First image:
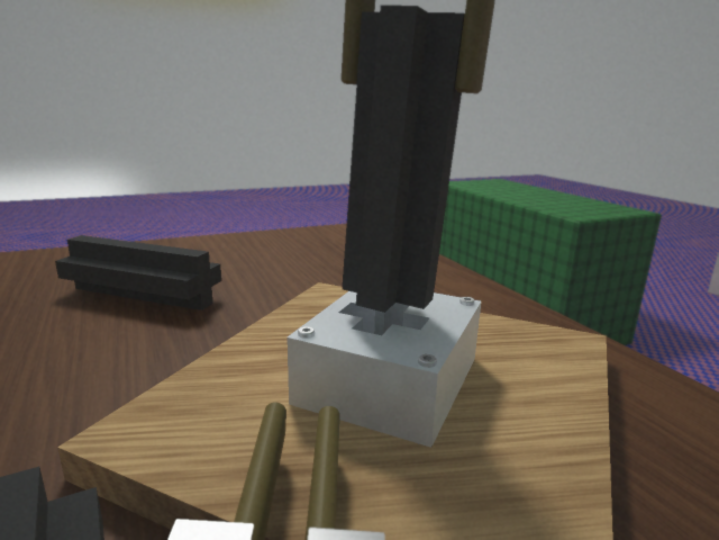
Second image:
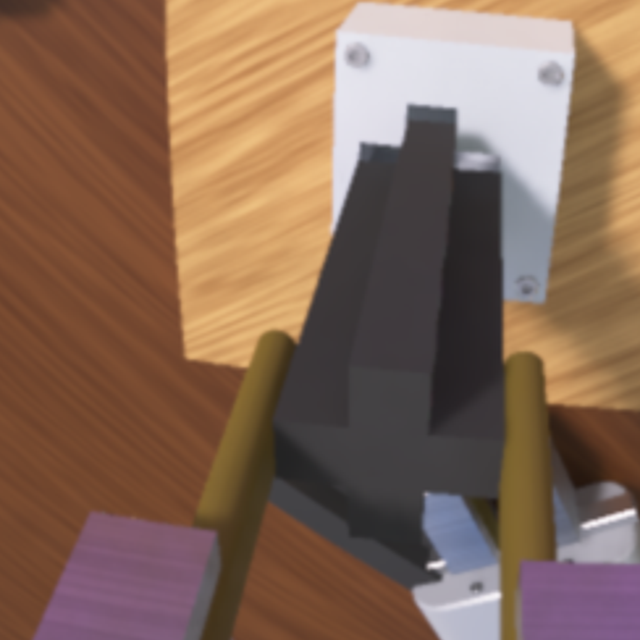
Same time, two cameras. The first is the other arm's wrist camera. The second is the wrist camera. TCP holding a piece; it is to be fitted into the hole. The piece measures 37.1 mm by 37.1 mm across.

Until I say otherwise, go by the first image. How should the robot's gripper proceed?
Tilt the piece's back end 3° left, pivoting on its tip. Move the piece 0.1 cm left. Then push it straight in.
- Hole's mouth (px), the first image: (383, 315)
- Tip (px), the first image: (387, 294)
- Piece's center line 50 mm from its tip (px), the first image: (399, 176)
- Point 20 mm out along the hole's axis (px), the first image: (385, 271)
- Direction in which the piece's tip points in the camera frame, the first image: [-0.08, 0.94, 0.34]
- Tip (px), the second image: (428, 188)
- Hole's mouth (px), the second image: (428, 172)
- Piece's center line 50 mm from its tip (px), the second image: (413, 286)
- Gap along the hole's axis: 1.0 cm
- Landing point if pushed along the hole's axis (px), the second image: (432, 172)
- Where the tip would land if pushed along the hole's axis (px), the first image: (386, 315)
